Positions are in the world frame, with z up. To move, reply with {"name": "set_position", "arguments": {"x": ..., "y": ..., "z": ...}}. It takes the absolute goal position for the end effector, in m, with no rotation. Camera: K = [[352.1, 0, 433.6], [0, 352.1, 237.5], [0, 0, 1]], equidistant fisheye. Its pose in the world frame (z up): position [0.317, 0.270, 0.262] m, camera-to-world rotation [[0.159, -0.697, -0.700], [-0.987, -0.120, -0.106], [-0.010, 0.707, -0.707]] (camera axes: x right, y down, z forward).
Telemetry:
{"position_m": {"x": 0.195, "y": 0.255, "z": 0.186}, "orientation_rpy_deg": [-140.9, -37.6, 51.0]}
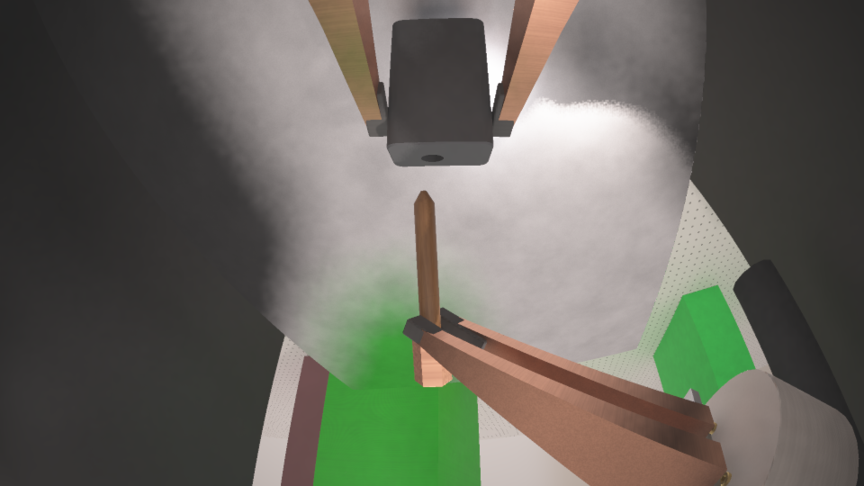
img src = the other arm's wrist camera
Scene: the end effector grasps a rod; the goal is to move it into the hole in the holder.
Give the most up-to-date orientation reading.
[-140.9, -37.6, 51.0]
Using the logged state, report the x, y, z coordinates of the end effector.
{"x": 0.195, "y": 0.255, "z": 0.186}
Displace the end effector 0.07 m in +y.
{"name": "set_position", "arguments": {"x": 0.195, "y": 0.325, "z": 0.186}}
